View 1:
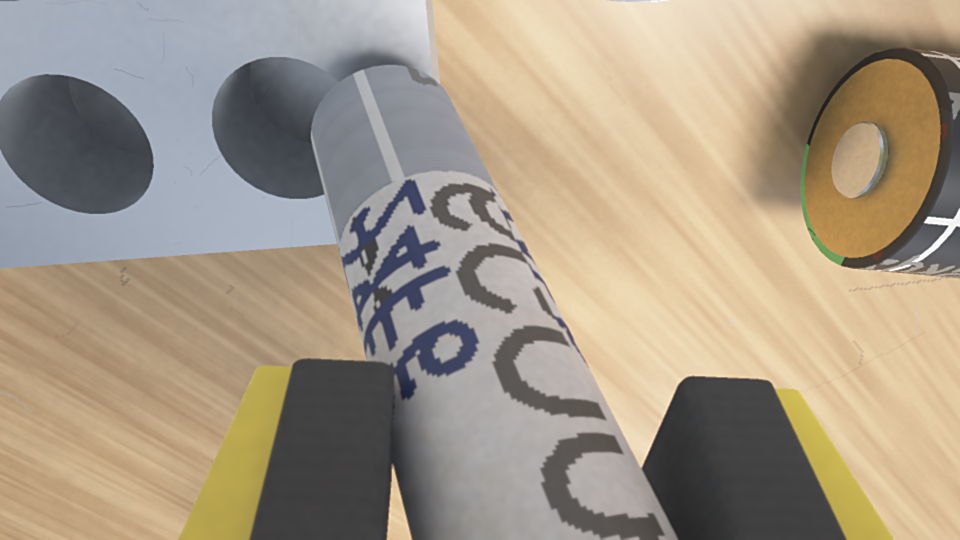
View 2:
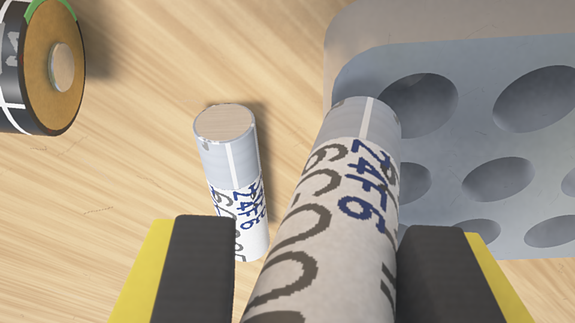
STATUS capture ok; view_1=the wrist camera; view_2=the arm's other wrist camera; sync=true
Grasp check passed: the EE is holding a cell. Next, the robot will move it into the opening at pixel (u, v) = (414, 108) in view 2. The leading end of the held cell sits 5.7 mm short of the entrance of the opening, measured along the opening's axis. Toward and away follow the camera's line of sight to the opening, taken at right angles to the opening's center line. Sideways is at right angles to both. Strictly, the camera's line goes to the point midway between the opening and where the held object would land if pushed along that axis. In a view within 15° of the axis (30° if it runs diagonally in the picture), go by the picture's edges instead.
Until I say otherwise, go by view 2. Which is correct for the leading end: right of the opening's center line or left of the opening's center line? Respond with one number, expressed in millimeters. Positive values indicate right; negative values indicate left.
-13.3
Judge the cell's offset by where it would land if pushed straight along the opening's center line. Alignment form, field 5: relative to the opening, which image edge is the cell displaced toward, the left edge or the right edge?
Left edge
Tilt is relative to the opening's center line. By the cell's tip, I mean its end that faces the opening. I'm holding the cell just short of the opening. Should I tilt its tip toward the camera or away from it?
Toward the camera.
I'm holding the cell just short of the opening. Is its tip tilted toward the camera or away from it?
Away from the camera.
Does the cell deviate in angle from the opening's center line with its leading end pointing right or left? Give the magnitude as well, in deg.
Right, 9°
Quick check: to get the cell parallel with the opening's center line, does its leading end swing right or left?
Left
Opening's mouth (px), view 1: (288, 132)
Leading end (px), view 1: (384, 129)
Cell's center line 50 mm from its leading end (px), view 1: (523, 496)
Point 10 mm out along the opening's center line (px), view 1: (272, 163)
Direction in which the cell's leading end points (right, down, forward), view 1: [-0.30, -0.71, 0.64]
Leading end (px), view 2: (360, 132)
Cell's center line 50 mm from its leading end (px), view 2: (323, 300)
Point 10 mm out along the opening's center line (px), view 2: (425, 136)
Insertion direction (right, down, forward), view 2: [-0.01, -0.72, 0.69]
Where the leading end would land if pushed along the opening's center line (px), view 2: (357, 116)
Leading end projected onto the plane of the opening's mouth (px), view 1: (387, 113)
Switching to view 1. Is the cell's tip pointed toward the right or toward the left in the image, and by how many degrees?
Toward the left, 21°
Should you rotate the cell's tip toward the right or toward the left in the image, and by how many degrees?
Toward the right, 21°
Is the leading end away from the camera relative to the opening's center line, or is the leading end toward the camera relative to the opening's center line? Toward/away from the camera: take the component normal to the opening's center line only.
Toward
